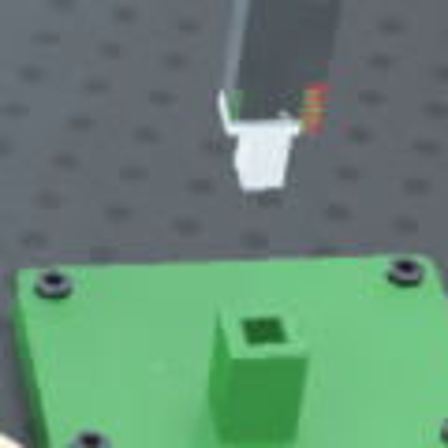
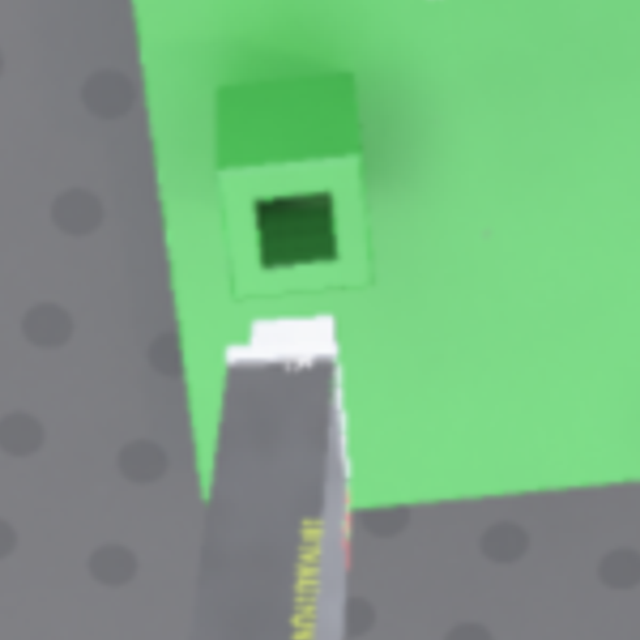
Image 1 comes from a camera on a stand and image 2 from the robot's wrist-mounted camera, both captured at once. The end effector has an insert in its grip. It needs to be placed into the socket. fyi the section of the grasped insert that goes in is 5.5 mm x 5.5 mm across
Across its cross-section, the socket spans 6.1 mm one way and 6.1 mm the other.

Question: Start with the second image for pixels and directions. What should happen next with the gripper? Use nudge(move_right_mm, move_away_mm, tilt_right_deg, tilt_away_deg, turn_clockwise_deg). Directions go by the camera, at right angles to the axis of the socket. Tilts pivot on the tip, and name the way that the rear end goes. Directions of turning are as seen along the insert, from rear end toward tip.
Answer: nudge(0.3, 4.2, 4, 0, -1)
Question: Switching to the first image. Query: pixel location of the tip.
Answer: (258,175)
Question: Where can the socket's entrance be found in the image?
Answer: (264,330)
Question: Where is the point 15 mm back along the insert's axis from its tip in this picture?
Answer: (273,89)
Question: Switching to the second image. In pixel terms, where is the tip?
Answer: (297,353)
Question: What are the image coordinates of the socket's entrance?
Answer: (296,231)
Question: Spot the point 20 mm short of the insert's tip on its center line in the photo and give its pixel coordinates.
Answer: (283,502)
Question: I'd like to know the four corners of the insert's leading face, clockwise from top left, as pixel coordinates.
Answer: (254,320), (334,316), (340,385), (262,389)
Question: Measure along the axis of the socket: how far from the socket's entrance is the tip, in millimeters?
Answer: 27.7 mm
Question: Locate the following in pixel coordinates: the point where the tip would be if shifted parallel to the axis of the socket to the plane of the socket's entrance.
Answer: (289,182)
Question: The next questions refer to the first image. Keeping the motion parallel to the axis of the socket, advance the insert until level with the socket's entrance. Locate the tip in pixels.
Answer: (235,331)
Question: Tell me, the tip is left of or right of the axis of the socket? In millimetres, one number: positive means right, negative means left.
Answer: -4.0
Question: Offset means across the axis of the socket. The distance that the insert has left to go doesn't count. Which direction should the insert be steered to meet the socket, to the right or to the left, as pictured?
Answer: It should be steered to the right.
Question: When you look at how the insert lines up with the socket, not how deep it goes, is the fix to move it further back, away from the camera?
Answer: Yes
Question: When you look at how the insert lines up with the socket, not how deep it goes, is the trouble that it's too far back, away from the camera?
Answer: No
